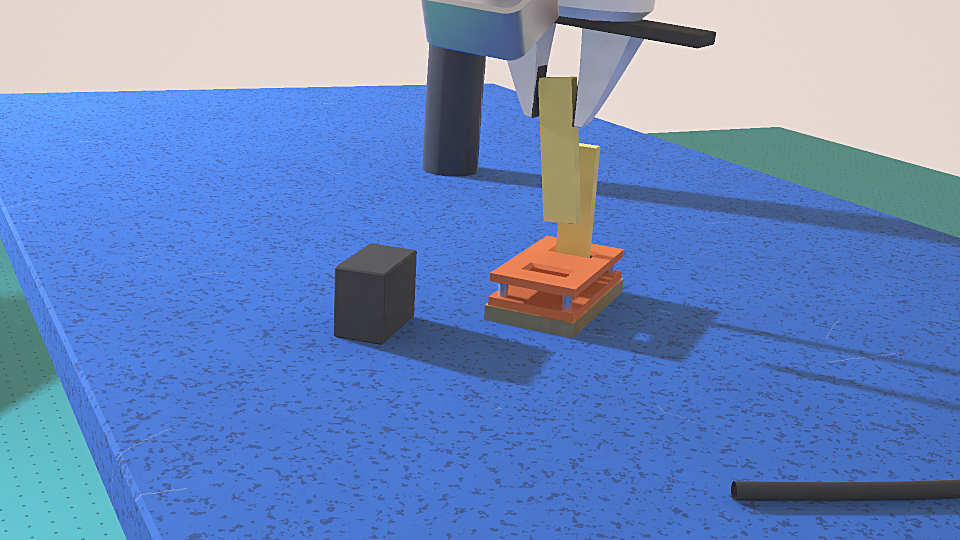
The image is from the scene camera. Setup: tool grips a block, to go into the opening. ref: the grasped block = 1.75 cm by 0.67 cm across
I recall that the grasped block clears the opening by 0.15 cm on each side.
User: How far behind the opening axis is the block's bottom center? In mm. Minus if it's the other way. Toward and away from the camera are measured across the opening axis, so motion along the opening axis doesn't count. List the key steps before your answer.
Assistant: Bottom at [562, 221], opening at [548, 269]
Gap along the axis ≈ 26.8 mm
Pushed straight in, it lands at [557, 272]
Its miss has a component of 2.0 px toward the viewer
Scale that way ≈ 0.6 px/mm
Offset = 2.0 / 0.6 = 3.3 mm
So: -3.3
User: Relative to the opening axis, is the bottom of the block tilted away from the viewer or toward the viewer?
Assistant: Toward
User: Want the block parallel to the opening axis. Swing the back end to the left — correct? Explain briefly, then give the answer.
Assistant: Bottom at [562, 221]
50 mm back along its center line: [558, 120]
If it were straight, that would be at [570, 121]
The difference has a component of 11.8 px to the left
At about 2.07 px/mm, that's 11.8 / 2.07 = 5.7 mm
Its back end leans asin(5.7 / 50) = 7° that way, so its bottom points to the right
So: No
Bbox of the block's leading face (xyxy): [543, 218, 581, 223]
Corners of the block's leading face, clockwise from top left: [543, 221], [548, 218], [581, 220], [575, 223]
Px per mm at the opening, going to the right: 2.0
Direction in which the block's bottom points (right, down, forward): [0.05, 0.96, 0.26]
